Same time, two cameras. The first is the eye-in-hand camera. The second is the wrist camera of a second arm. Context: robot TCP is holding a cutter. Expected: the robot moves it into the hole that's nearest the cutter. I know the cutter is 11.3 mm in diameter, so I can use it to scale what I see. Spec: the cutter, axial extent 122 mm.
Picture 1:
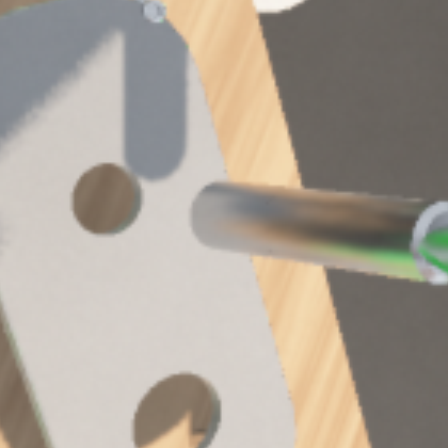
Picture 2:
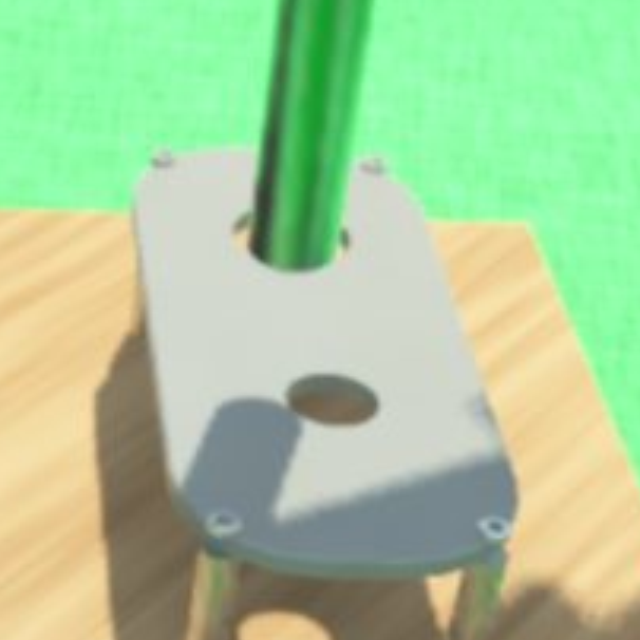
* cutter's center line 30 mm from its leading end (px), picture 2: [321, 29]
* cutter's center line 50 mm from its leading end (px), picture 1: [425, 240]
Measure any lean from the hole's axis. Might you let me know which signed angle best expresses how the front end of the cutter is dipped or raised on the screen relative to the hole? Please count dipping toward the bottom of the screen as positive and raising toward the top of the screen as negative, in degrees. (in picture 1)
+2.2°
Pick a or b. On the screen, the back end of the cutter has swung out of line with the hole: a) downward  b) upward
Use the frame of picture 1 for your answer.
b
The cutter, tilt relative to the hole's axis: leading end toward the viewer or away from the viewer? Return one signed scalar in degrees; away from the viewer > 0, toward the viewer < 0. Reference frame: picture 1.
-0.4
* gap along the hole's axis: 19.1 mm
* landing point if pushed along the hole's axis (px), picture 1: [154, 202]
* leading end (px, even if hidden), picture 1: [217, 214]
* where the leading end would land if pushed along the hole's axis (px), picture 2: [270, 383]
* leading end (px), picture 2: [291, 254]
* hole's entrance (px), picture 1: [107, 199]
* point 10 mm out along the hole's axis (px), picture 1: [139, 205]
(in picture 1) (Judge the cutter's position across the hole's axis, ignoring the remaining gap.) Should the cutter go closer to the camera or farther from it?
Closer
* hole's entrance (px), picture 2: [332, 399]
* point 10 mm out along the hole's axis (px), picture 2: [344, 334]
